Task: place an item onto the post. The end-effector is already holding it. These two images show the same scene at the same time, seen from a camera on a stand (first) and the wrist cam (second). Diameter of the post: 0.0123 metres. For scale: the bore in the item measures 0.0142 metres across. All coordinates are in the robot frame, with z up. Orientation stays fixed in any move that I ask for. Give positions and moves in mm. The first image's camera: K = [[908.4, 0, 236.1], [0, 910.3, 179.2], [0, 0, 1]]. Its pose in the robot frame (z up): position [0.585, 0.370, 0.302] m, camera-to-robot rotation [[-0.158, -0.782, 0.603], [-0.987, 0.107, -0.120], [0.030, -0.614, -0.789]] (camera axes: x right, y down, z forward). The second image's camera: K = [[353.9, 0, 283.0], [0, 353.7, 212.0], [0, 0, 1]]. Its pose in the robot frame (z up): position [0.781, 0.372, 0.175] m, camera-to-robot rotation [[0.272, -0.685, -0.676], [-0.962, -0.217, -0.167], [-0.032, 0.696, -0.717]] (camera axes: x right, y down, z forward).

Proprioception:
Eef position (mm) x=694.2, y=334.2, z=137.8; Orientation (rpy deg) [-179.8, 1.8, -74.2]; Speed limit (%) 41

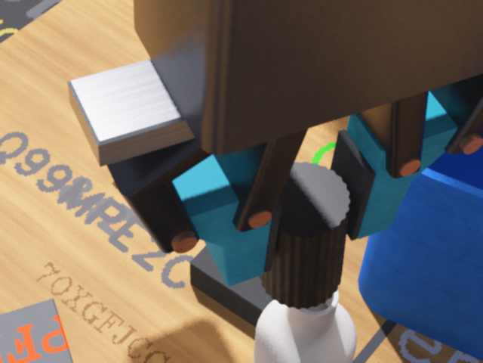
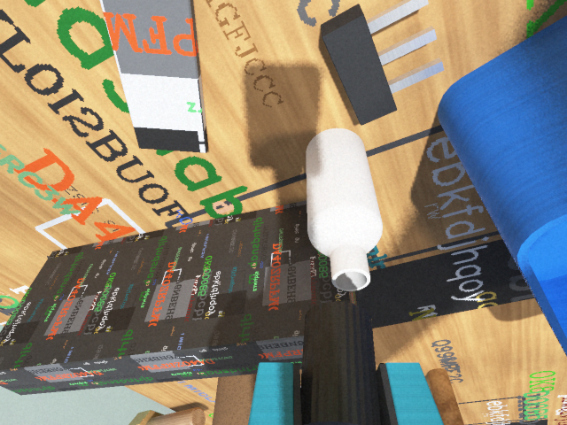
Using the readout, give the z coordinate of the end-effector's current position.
137.8
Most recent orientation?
[-179.8, 1.8, -74.2]
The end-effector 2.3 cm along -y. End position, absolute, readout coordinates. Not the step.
x=694.2, y=311.2, z=137.8
